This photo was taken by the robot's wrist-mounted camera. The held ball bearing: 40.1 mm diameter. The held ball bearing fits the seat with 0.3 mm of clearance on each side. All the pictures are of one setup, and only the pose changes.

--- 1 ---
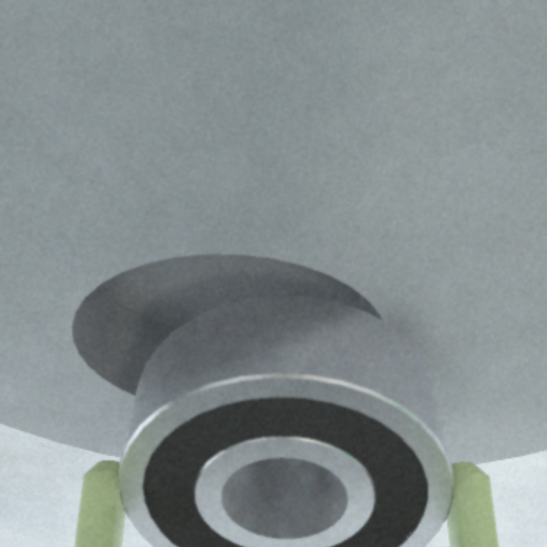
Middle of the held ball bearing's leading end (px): (286, 418)

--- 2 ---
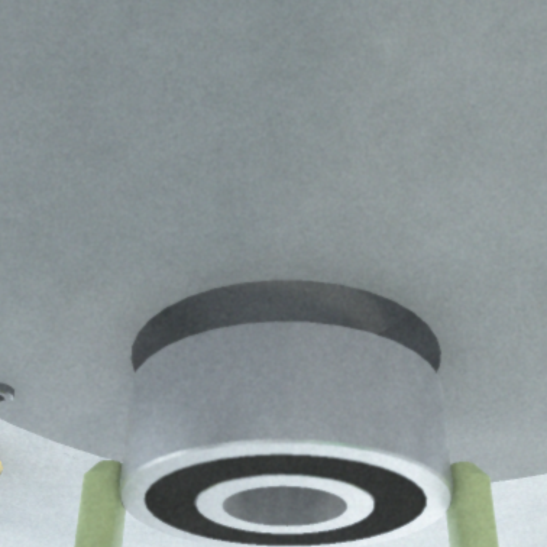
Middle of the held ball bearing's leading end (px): (284, 404)
